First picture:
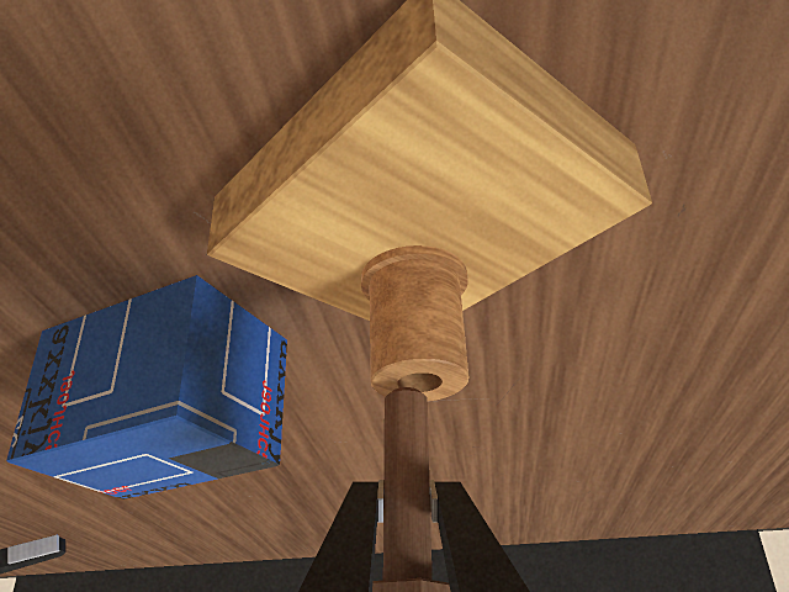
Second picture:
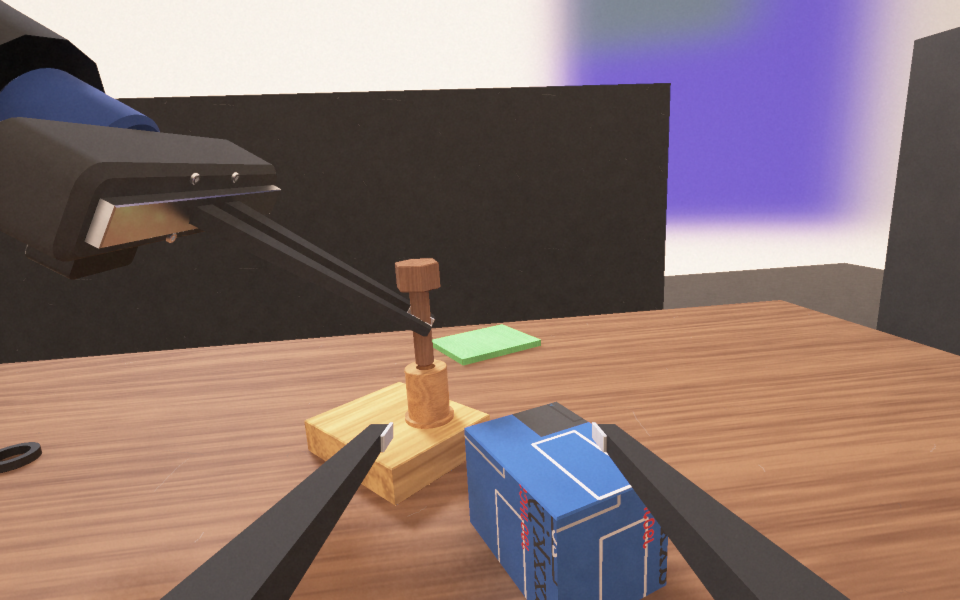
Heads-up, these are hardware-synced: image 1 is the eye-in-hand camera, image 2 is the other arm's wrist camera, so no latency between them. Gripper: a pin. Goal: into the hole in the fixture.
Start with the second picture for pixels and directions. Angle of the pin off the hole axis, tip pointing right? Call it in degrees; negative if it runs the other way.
0
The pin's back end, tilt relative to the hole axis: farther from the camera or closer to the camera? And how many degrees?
2 deg closer
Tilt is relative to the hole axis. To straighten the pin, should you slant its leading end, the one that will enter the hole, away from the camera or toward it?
toward
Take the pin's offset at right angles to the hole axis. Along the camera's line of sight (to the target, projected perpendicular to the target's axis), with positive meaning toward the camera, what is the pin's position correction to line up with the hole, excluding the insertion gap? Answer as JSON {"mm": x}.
{"mm": -3.2}
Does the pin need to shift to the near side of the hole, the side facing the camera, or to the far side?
far
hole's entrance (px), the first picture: (419, 382)
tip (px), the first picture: (405, 393)
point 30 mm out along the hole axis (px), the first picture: (427, 520)
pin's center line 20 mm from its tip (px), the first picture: (406, 483)
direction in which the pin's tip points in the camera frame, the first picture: [0.00, -0.85, 0.53]
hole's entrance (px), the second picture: (425, 366)
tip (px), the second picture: (425, 364)
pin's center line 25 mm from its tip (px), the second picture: (421, 317)
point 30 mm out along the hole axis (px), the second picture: (421, 310)
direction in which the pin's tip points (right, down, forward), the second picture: [0.05, 0.97, 0.25]
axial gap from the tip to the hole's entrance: 2.4 mm
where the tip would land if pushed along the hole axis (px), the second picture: (425, 368)
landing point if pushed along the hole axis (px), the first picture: (405, 383)
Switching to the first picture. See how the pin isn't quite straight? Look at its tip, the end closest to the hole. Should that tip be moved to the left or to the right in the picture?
Left
